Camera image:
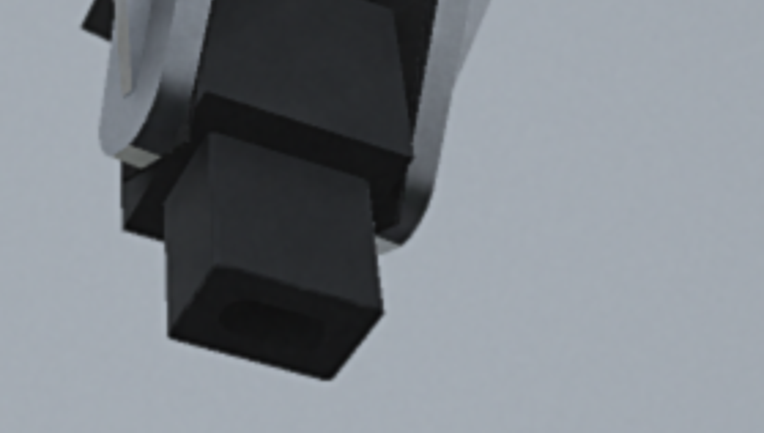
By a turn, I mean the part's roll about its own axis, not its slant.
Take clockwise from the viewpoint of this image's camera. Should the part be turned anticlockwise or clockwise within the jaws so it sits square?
Clockwise

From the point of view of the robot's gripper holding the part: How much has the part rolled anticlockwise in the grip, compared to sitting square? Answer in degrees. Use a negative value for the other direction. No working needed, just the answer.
-6

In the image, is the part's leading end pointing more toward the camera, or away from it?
Toward

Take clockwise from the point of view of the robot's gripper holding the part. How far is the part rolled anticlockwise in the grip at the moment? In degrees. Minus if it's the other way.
-6
